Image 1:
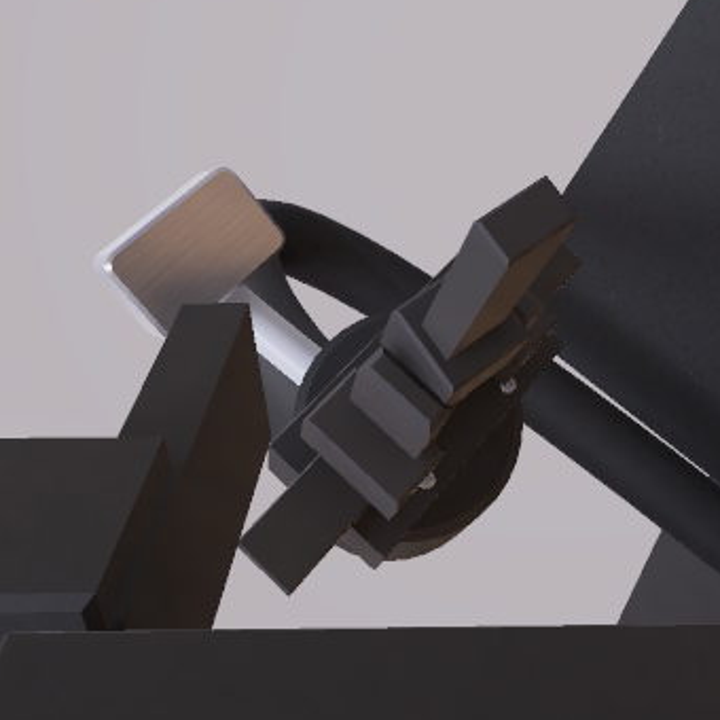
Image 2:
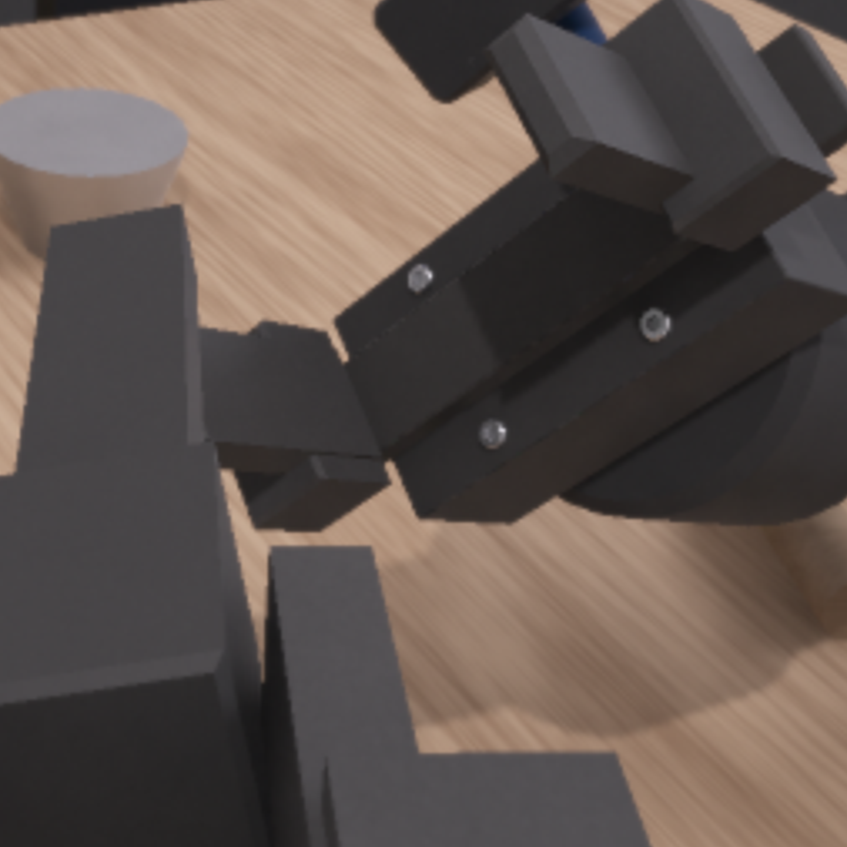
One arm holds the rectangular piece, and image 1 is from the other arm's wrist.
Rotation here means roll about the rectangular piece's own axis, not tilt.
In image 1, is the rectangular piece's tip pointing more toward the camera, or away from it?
Toward

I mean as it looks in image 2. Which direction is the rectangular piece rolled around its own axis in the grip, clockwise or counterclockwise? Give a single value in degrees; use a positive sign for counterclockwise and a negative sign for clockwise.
12

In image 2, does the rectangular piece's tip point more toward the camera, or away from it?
Away

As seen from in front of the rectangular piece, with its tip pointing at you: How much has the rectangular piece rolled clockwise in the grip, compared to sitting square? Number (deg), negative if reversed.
12
